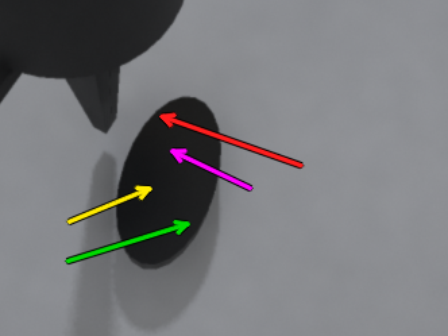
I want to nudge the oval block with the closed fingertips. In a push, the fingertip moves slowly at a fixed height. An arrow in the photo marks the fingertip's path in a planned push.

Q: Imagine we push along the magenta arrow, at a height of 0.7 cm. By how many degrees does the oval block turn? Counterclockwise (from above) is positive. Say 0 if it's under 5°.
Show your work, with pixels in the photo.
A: The push goes from (250, 188) to (172, 151).
In the photo, it goes mostly left.
The center of mass is at (169, 180).
The push's line passes above the center of mass.
Pushing left, above the center of mass, turns it counterclockwise.
Answer: 32
